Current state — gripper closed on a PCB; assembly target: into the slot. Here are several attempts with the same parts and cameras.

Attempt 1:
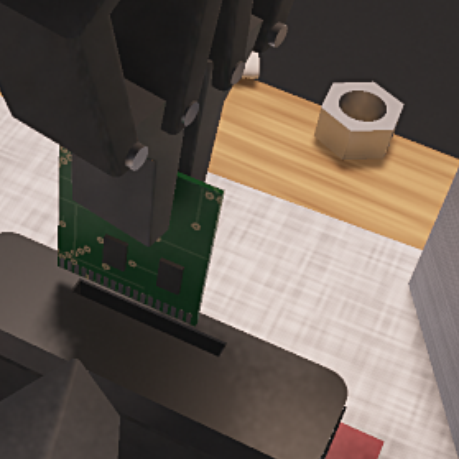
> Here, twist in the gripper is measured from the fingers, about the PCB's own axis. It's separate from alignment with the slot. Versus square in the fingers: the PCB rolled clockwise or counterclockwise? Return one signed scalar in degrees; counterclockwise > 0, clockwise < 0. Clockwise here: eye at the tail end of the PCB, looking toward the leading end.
10.5
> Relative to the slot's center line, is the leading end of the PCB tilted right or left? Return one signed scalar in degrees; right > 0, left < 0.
-1.1
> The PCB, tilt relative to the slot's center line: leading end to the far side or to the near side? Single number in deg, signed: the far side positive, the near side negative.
0.4
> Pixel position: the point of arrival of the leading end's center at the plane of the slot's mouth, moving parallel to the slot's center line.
(125, 306)
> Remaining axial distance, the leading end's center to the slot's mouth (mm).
5 mm

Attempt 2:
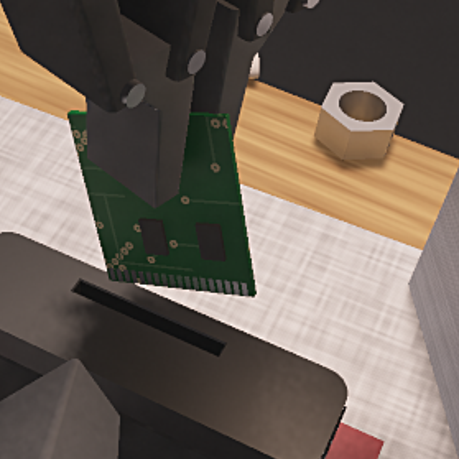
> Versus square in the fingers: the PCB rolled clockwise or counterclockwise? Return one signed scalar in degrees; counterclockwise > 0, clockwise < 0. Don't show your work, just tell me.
19.7
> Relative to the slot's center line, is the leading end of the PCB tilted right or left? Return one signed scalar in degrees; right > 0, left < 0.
15.9
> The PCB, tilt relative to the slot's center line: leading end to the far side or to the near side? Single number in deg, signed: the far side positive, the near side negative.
-15.0
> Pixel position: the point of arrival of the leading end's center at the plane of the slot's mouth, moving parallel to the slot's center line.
(175, 318)
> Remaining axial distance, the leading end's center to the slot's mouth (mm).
12 mm

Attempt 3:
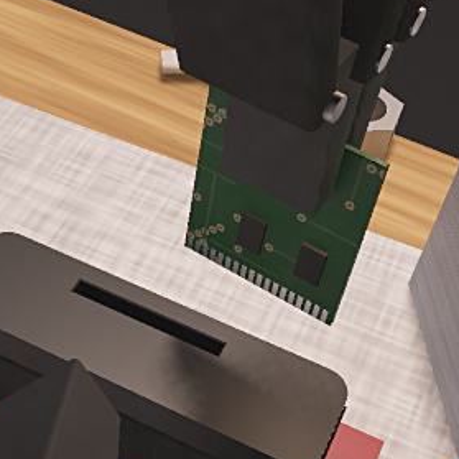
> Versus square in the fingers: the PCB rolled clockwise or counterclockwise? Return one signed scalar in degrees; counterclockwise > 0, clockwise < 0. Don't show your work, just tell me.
0.0
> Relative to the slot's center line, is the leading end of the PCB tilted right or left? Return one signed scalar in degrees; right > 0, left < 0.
-0.6
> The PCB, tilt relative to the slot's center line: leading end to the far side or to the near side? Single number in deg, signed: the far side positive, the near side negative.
-2.4
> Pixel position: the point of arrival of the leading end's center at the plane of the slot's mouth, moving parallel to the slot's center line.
(241, 345)
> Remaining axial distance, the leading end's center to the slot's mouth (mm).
23 mm
